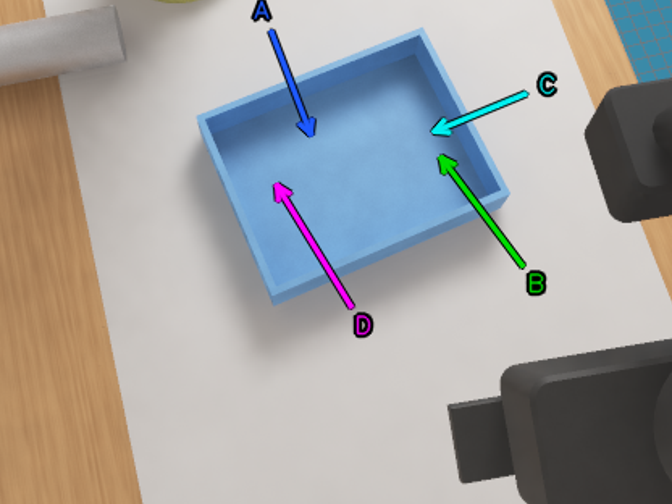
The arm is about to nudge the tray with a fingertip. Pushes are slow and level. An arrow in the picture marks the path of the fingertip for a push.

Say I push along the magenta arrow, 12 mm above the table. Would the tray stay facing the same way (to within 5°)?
No.

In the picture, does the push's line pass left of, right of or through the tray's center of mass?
Left of it

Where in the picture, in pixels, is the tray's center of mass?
(349, 165)

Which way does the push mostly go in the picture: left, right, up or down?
up

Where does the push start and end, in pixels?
From (351, 306) to (277, 185)
